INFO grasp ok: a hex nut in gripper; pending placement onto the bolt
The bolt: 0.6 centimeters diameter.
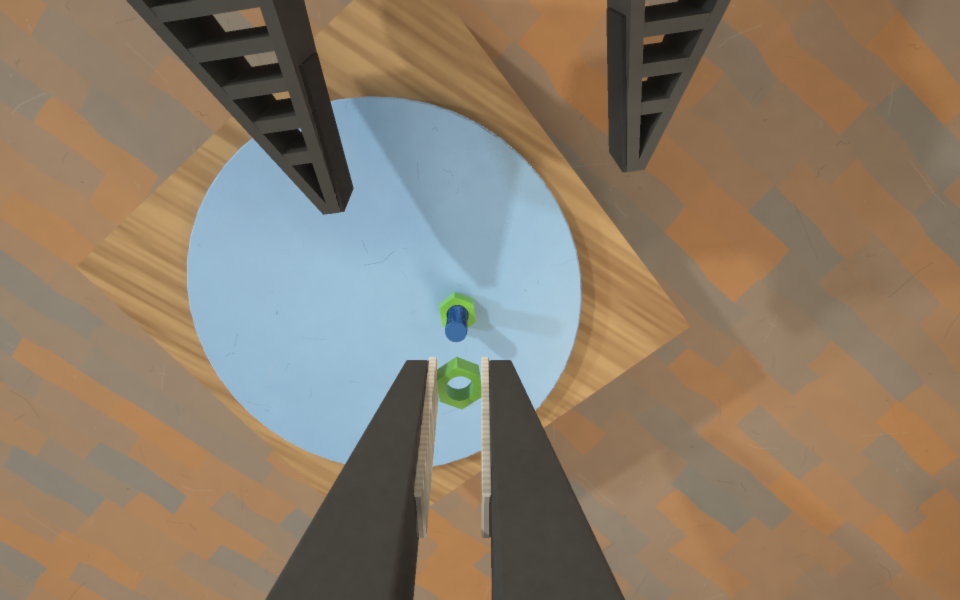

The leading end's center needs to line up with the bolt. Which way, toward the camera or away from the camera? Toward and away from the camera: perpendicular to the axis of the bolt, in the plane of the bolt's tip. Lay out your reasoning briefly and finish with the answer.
Leading end at [458, 377], bolt at [455, 332]
Gap along the axis ≈ 20.9 mm
Pushed straight on, it lands at [461, 341]
Its miss has a component of 8.1 px away from the camera
Scale that way ≈ 3.5 px/mm
Offset = 8.1 / 3.5 = 2.3 mm
So: toward
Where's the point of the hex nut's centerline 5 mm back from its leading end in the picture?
[459, 388]
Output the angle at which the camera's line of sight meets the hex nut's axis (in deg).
31°
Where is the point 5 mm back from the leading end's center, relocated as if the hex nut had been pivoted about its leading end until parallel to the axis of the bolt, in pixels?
[458, 387]
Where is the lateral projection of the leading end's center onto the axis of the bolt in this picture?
[452, 367]
